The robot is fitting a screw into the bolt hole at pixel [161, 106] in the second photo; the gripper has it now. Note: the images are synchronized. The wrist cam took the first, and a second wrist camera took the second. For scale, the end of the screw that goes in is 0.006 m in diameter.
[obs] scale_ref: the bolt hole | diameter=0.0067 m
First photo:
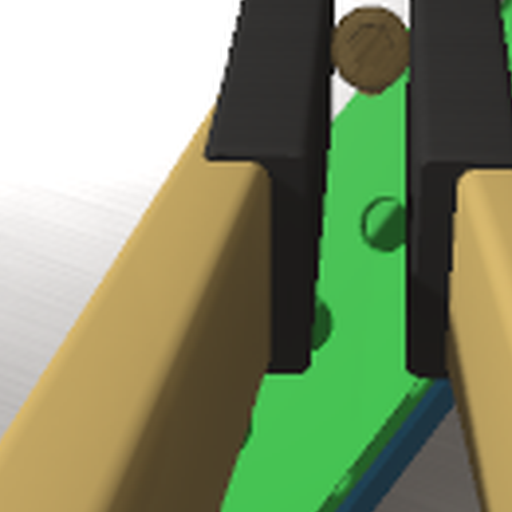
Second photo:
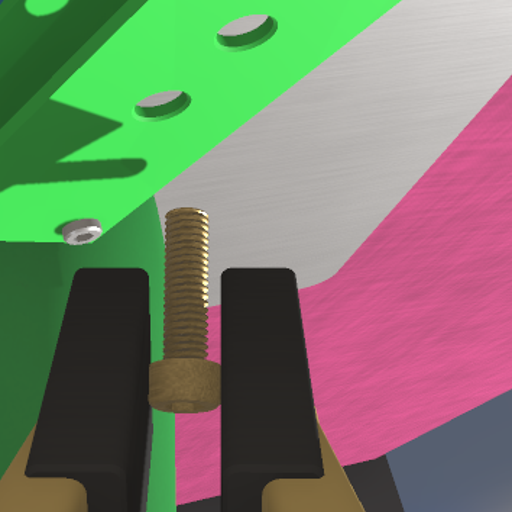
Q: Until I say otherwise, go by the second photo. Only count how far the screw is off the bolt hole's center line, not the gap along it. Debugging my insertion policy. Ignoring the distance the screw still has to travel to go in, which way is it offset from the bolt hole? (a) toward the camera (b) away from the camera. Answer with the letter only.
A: b
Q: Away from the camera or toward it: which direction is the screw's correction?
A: Toward the camera.
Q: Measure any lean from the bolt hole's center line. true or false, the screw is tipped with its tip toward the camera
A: false
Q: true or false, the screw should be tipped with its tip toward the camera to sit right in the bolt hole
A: true
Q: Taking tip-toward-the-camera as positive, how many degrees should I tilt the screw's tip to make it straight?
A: 2 degrees
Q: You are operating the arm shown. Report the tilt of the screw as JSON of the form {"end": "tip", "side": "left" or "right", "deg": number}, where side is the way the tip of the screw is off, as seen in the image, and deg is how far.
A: {"end": "tip", "side": "right", "deg": 15}
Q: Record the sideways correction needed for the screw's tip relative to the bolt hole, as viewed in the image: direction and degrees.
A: Left, 15°
